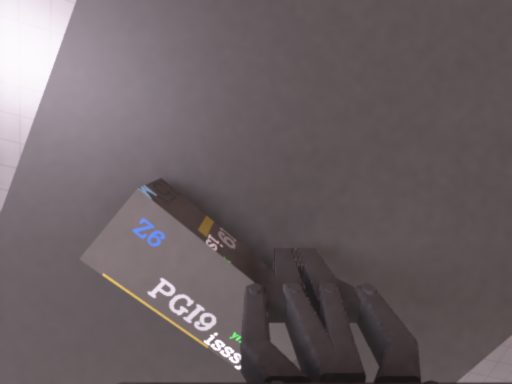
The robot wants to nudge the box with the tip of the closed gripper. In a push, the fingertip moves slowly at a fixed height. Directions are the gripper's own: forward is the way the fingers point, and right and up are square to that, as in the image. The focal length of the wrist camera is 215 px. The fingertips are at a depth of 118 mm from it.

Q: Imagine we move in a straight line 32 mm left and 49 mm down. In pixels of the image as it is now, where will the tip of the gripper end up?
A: (237, 327)

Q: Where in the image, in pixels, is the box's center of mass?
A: (212, 284)

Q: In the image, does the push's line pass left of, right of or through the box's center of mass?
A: Right of it

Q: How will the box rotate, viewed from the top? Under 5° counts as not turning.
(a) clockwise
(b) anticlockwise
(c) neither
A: a

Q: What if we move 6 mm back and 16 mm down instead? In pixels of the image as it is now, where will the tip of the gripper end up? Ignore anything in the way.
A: (294, 288)

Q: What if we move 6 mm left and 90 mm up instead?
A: (291, 74)
